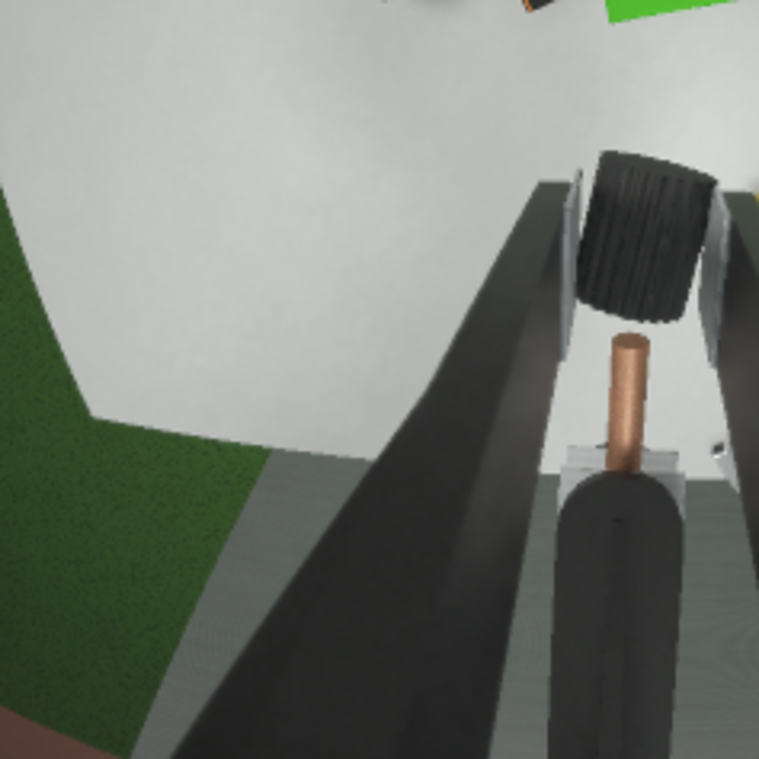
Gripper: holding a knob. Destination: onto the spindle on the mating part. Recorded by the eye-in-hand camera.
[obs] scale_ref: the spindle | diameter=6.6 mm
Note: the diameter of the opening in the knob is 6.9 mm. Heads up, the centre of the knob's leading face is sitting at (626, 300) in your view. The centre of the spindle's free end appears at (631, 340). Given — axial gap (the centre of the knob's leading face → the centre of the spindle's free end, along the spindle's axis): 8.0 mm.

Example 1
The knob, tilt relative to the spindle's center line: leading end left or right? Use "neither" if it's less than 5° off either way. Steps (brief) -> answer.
Leading end at (626, 300)
20 mm back along its center line: (655, 183)
If it were straight, that would be at (633, 182)
The difference has a component of 22.7 px right
At about 6.38 px/mm, that's 22.7 / 6.38 = 3.6 mm
Its back end leans asin(3.6 / 20) = 10° that way, so its leading end points left
Final answer: left

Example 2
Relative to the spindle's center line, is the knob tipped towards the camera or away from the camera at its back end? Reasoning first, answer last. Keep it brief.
If it were straight, the knob would be seen about 67° from end-on
It's seen about 72° from end-on
Its back end leans 72 - 67 = 5° away from the camera, so its leading end points towards the camera
Final answer: away

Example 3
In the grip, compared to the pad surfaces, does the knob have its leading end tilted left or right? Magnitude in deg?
10° left
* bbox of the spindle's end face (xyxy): [611, 332, 650, 349]
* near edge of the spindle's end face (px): (630, 349)
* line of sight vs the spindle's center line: 64°
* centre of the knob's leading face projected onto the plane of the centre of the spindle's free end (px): (624, 344)
